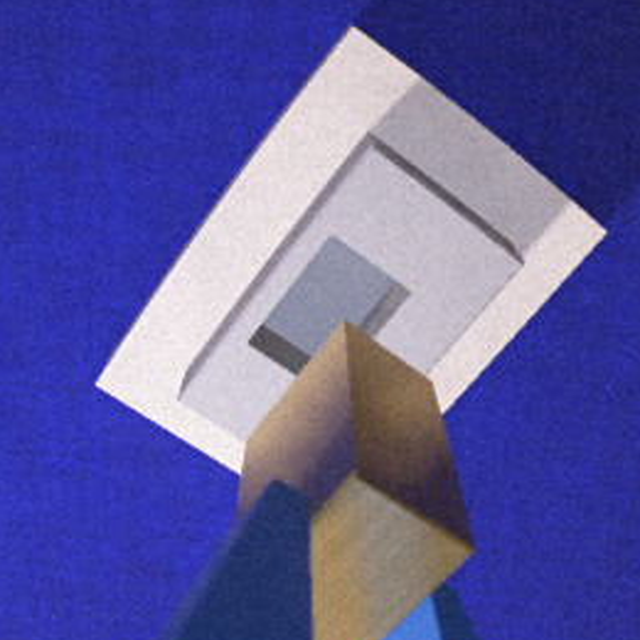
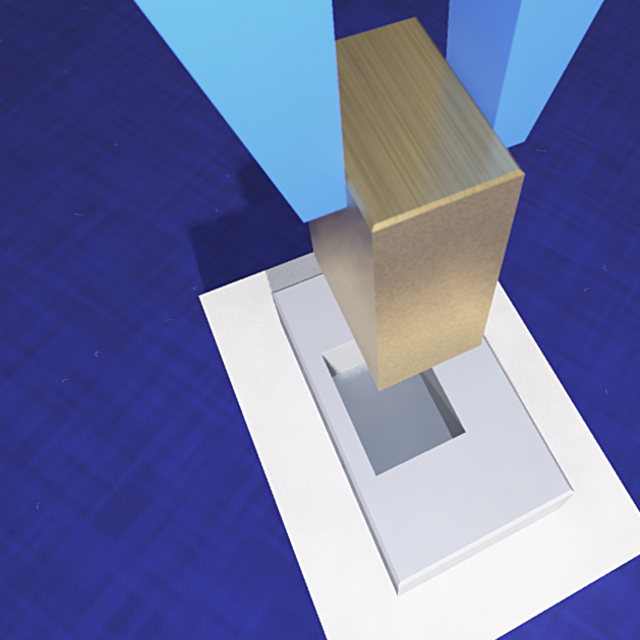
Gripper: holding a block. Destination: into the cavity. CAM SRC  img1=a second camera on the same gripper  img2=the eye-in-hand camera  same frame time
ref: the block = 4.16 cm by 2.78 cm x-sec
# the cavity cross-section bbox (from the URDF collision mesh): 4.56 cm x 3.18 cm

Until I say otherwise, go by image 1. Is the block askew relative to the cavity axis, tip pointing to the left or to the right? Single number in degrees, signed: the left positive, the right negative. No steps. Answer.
0
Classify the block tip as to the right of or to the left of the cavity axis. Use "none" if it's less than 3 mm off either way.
none
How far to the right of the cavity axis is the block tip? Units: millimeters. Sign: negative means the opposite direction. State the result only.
1.7
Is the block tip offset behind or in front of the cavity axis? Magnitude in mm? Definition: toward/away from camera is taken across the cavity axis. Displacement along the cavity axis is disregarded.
0.3 mm behind
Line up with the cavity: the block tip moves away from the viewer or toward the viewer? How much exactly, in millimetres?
0.3 mm toward
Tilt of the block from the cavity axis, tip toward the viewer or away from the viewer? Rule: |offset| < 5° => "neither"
neither
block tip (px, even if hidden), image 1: x=337, y=409
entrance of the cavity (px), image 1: x=328, y=317
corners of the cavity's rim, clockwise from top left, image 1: x=331, y=233, x=412, y=292, x=325, y=396, x=246, y=343
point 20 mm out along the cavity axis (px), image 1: x=329, y=341
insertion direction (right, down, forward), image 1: [0.01, -0.54, 0.84]
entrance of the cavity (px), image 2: x=391, y=391
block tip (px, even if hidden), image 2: x=395, y=300
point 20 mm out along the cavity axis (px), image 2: x=391, y=369
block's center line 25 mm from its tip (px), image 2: x=395, y=250
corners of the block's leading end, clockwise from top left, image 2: x=318, y=258, x=408, y=223, x=476, y=345, x=380, y=388
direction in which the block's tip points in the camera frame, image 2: [-0.06, 0.52, 0.85]
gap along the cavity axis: 63.7 mm
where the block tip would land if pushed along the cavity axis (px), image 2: x=394, y=387
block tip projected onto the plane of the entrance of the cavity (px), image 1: x=333, y=318
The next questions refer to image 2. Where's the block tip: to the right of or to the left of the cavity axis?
right
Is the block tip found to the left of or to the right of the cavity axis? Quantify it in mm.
1.1 mm right
